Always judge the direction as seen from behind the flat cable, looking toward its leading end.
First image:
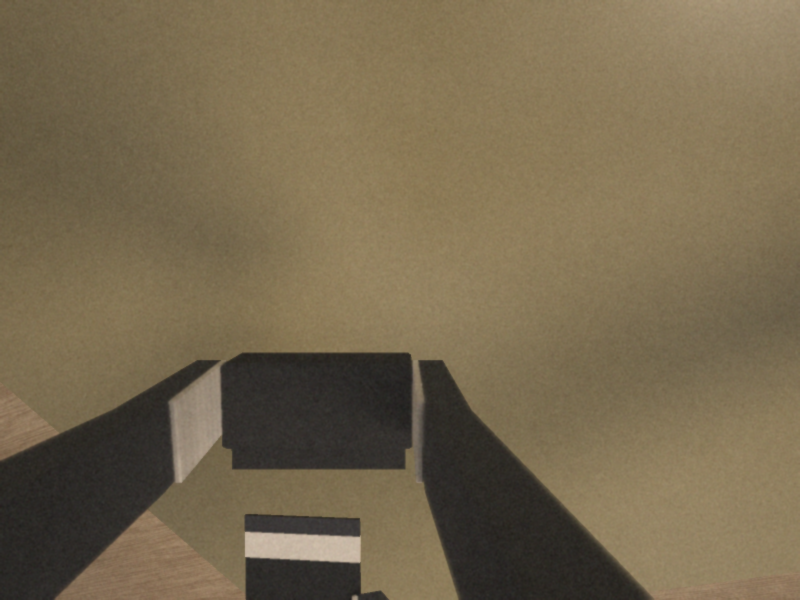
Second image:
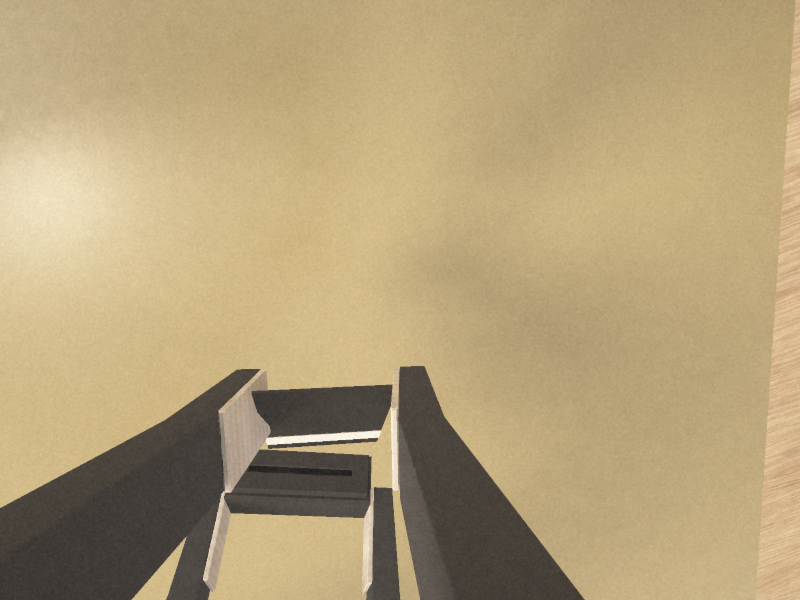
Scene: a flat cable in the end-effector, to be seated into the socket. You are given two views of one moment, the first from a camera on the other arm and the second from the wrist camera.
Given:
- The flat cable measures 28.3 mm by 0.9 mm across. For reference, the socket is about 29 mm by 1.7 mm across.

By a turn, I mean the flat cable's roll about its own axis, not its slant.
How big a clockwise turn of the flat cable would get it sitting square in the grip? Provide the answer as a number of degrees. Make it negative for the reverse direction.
+5.6
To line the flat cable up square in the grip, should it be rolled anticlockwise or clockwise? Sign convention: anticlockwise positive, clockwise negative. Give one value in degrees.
-5.6
